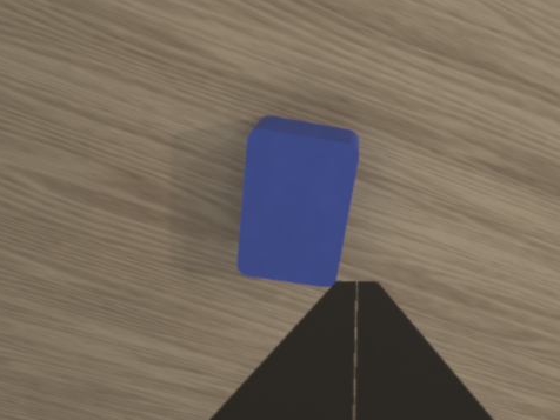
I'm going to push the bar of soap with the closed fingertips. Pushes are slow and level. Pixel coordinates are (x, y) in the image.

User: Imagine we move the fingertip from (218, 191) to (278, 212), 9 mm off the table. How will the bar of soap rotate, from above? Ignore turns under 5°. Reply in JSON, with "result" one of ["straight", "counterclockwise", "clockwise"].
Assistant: {"result": "counterclockwise"}
